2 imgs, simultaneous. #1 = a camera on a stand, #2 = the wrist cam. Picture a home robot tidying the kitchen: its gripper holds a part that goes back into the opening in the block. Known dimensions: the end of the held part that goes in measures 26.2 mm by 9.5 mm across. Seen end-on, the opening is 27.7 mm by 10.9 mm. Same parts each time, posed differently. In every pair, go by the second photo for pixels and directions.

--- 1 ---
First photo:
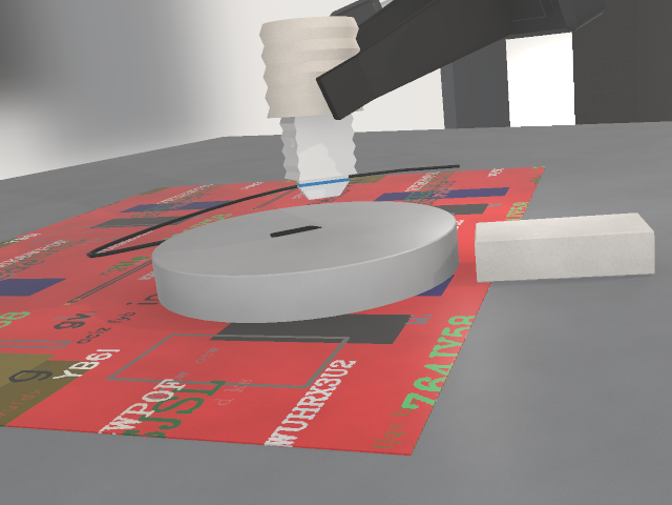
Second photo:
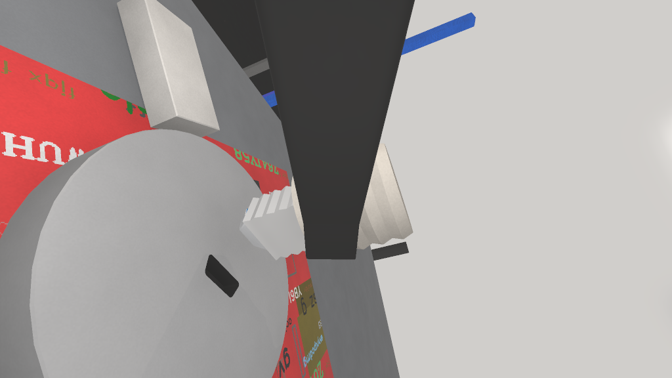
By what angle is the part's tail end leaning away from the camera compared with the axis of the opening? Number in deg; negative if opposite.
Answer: -3
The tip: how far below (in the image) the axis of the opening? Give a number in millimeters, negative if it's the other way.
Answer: -19
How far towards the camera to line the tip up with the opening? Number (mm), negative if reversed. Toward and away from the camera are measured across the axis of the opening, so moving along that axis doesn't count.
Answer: 5
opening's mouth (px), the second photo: [222, 277]
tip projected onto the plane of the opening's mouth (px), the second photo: [221, 241]
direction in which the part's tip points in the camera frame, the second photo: [-0.92, 0.29, 0.26]
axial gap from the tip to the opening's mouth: 17 mm

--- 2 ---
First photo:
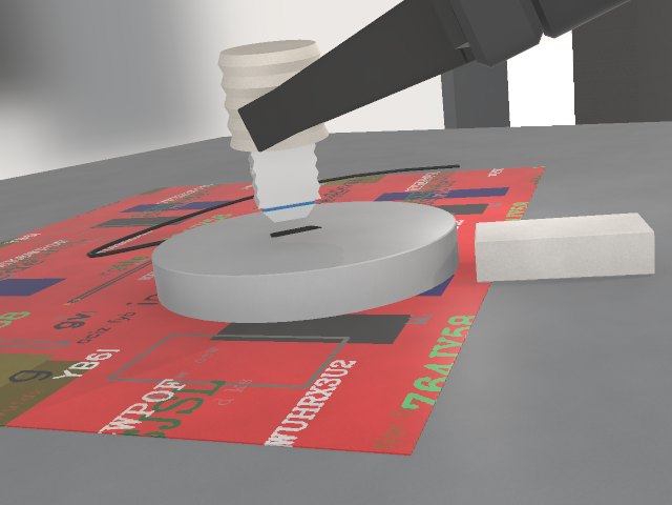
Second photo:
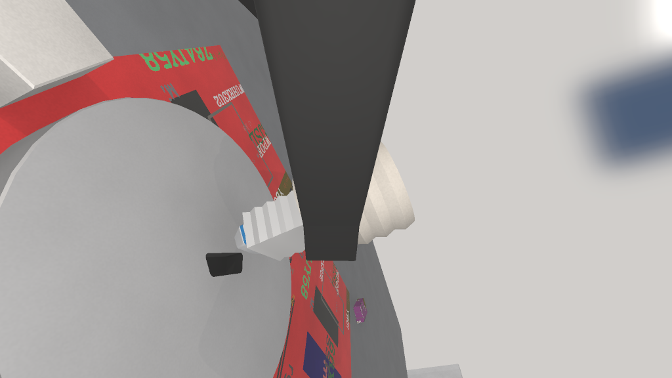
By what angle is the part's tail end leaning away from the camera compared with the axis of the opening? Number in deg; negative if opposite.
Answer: 4
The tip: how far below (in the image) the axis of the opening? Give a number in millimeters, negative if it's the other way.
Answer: -6
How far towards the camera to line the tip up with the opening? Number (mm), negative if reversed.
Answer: 5
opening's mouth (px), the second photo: [226, 263]
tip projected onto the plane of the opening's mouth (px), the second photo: [230, 249]
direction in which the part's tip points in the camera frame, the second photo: [-0.91, 0.39, 0.13]
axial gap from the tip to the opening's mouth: 9 mm

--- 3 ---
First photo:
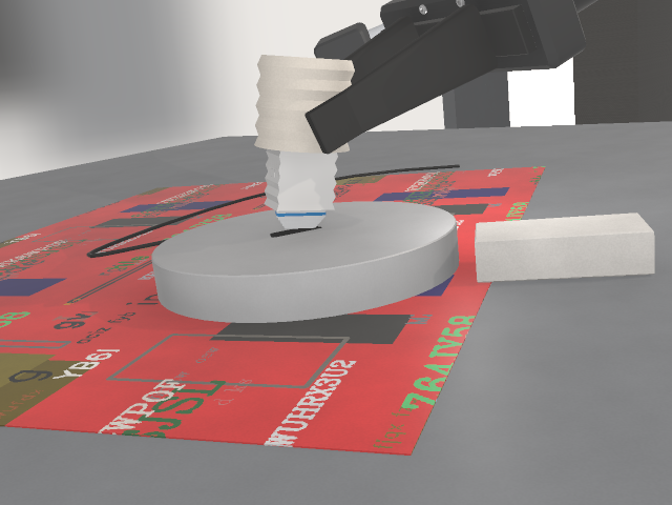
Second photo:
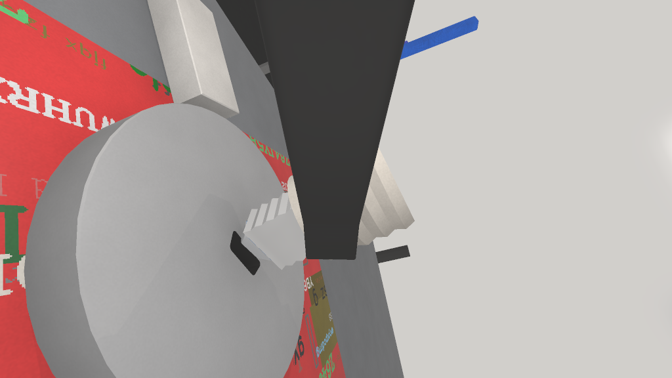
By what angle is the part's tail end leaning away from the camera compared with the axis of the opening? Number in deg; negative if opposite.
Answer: -3
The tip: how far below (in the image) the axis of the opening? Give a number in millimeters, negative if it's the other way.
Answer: -3
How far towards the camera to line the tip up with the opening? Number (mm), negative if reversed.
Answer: 3
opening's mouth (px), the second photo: [245, 254]
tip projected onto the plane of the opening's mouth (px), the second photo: [246, 248]
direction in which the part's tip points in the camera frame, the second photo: [-0.87, 0.43, 0.24]
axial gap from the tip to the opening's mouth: 3 mm

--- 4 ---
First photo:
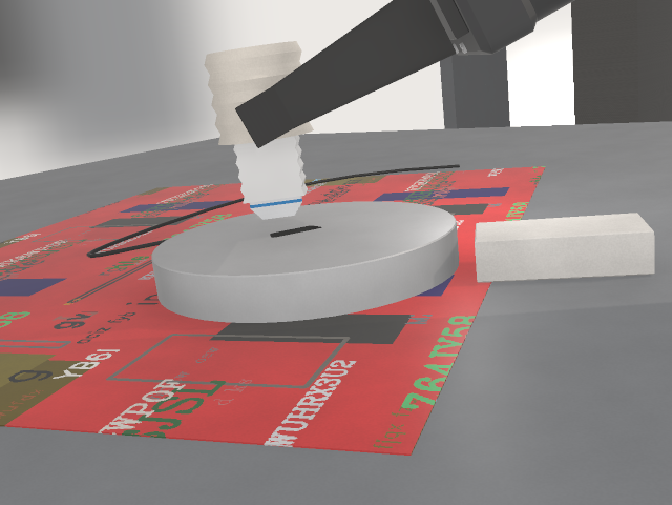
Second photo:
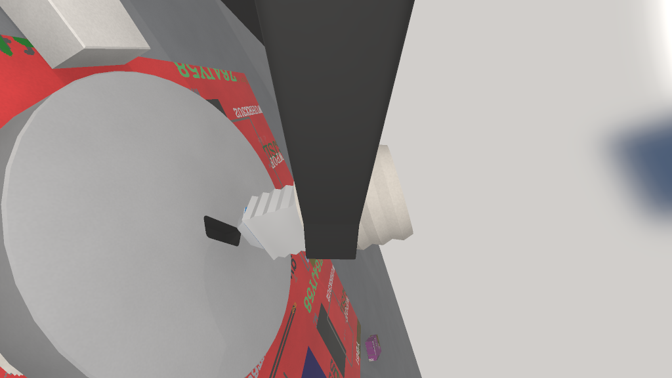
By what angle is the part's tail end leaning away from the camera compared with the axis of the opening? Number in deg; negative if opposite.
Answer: 1
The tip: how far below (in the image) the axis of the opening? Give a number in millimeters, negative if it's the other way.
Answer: 4
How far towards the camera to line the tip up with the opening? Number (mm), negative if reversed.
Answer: 5
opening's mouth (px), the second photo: [224, 232]
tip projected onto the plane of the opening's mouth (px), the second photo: [232, 237]
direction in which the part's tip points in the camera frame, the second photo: [-0.94, 0.28, 0.22]
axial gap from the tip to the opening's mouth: 9 mm

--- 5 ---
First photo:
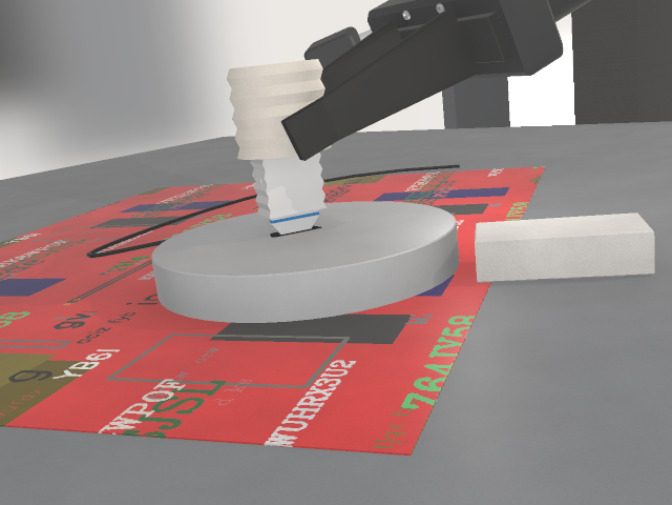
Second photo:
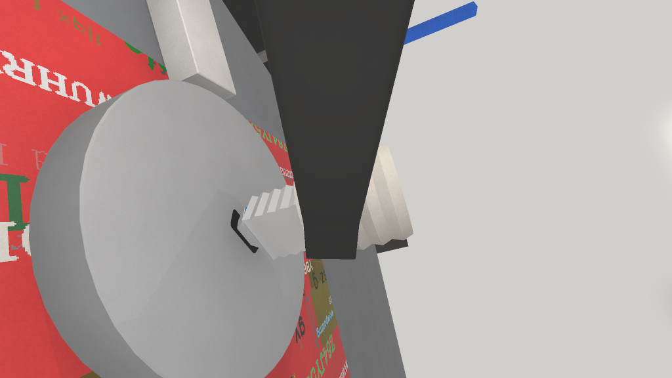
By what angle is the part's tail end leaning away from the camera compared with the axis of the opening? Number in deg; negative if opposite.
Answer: 0
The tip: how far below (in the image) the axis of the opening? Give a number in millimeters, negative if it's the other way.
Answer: 0
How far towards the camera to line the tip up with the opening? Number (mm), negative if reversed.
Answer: 0
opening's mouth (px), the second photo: [245, 233]
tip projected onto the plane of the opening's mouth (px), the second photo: [245, 233]
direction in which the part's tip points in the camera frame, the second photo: [-0.94, 0.28, 0.22]
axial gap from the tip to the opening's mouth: 0 mm

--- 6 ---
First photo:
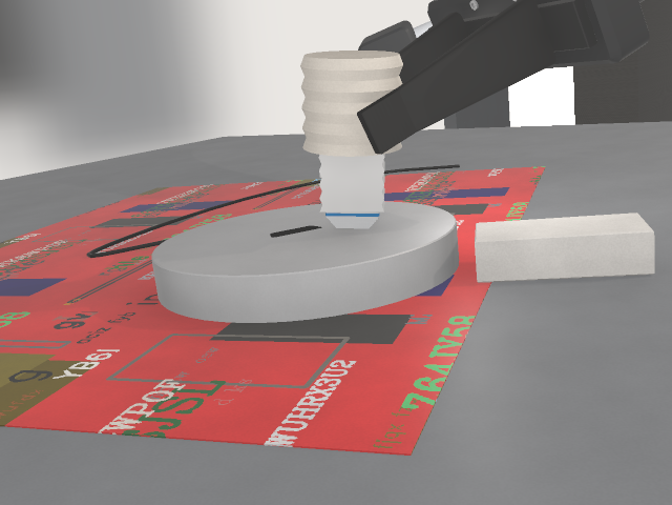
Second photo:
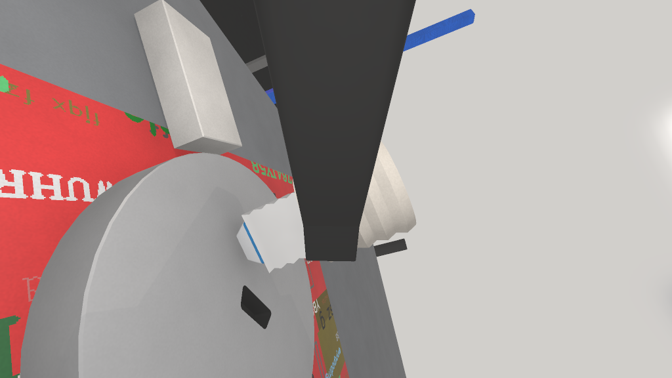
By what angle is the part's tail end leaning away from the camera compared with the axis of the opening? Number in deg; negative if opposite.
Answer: 3
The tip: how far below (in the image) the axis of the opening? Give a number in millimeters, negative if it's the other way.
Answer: -31
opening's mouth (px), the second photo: [256, 308]
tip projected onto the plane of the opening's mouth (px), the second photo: [242, 246]
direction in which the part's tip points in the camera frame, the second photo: [-0.91, 0.39, 0.13]
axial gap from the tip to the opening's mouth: 1 mm
